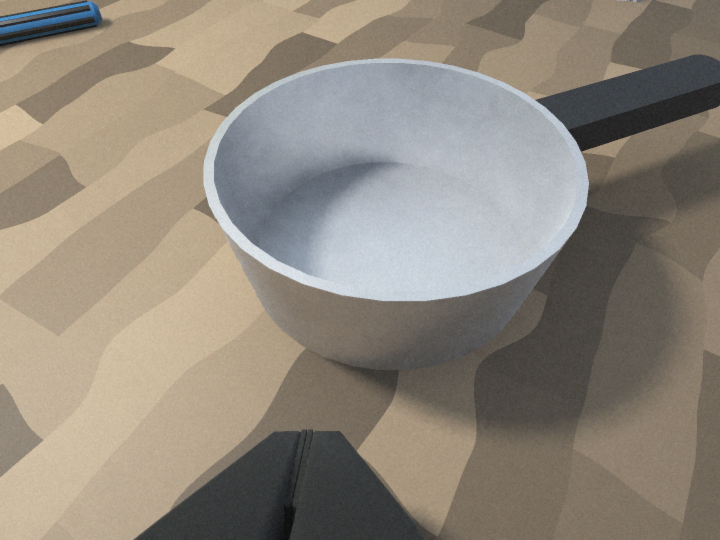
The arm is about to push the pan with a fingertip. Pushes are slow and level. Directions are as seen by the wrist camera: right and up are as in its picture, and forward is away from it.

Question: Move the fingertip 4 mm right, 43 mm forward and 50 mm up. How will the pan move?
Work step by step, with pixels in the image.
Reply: The push goes from (307, 445) to (332, 257).
In the image, it goes mostly up.
The center of mass is at (405, 212). Projected to the push's height, it's at (406, 195).
The push's line passes left of the center of mass.
Pushing up, left of the center of mass, turns it clockwise.
Answer: It slides, and turns clockwise by about 10° (seen from above).

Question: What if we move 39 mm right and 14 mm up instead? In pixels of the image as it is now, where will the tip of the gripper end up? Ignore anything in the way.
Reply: (454, 391)

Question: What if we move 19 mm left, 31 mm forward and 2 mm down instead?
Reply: (258, 418)

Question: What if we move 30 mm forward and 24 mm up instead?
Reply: (317, 340)

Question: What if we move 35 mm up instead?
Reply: (307, 312)
